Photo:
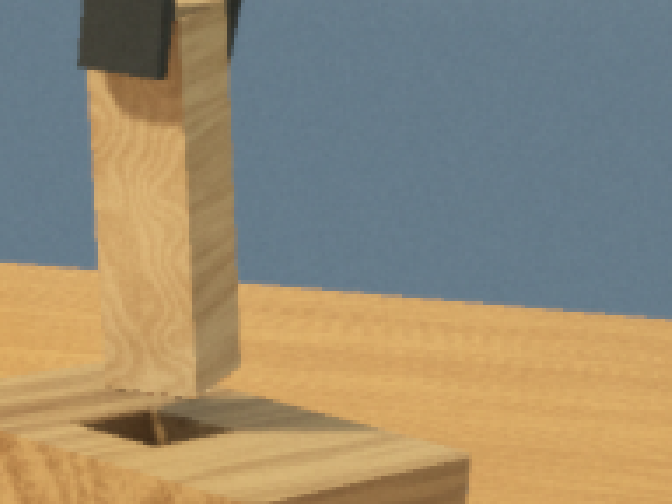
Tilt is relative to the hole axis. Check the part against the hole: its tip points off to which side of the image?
Right

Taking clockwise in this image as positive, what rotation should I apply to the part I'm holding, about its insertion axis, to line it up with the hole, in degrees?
+17.3°

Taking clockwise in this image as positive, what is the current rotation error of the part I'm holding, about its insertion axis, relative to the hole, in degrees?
-17.3°

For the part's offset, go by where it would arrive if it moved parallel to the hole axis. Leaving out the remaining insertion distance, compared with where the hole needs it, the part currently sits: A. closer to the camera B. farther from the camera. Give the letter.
B

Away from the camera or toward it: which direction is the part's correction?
Toward the camera.

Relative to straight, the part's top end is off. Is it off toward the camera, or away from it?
toward

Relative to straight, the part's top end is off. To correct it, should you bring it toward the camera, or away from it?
away

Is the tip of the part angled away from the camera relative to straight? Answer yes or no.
yes

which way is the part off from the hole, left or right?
right
